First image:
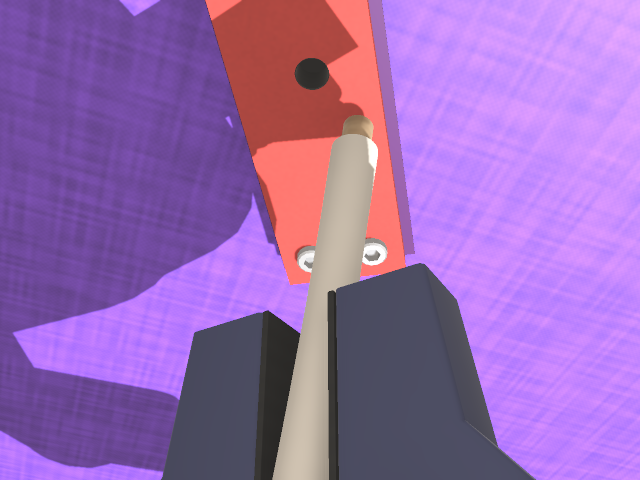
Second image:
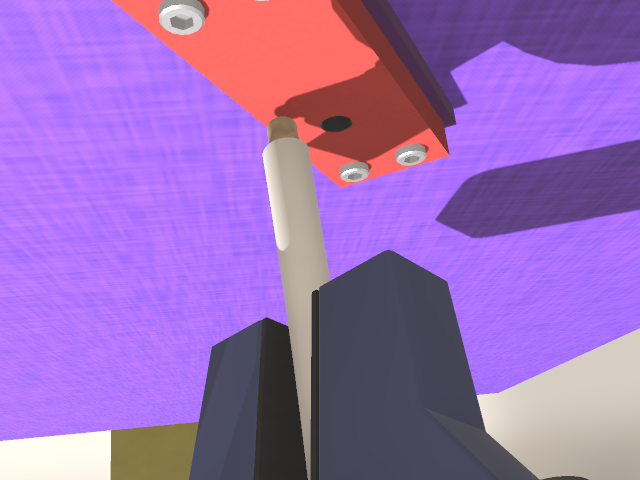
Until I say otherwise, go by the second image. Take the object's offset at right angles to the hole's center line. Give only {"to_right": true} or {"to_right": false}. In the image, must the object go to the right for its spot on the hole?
{"to_right": true}

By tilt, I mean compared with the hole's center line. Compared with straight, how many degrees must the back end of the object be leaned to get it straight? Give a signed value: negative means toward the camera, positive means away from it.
+14°

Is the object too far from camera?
No

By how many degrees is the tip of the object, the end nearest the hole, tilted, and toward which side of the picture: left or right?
3° to the left

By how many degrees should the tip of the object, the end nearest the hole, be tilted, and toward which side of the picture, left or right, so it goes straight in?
3° to the right

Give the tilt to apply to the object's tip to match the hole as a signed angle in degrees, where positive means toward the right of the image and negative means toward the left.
+3°
